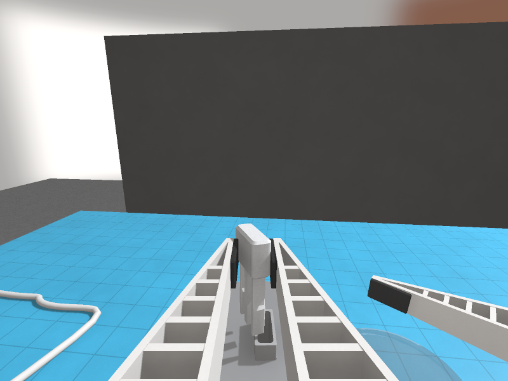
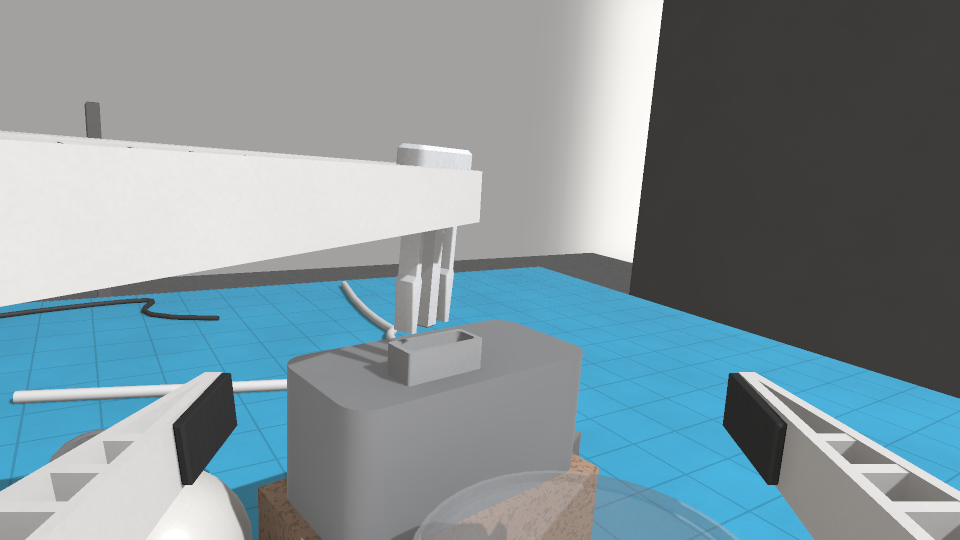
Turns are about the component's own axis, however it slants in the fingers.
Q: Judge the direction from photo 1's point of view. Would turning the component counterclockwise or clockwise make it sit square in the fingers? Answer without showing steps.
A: clockwise
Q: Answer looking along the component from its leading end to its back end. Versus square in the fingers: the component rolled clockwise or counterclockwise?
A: clockwise
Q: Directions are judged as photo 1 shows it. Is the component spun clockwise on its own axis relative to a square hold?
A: no
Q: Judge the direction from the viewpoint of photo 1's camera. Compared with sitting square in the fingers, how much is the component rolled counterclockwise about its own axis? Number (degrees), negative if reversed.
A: 22
